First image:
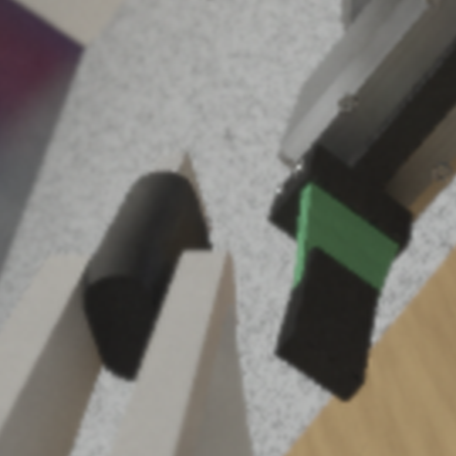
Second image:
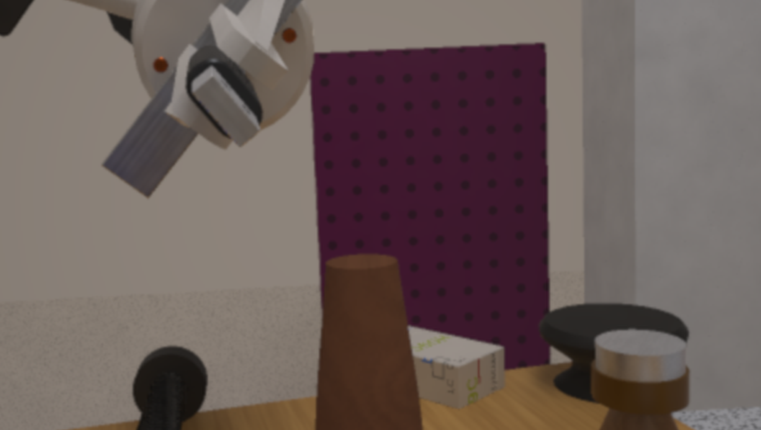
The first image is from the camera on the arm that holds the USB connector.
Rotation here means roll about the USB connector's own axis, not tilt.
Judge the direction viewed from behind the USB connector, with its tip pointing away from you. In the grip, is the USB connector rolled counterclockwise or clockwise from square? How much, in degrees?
12° counterclockwise

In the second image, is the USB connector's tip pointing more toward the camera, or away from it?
Toward

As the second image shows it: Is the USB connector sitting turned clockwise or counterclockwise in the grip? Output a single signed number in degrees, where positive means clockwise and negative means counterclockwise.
12

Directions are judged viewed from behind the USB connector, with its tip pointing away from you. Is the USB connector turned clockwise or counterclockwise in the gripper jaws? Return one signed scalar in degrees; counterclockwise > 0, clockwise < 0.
12

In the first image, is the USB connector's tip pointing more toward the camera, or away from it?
Away
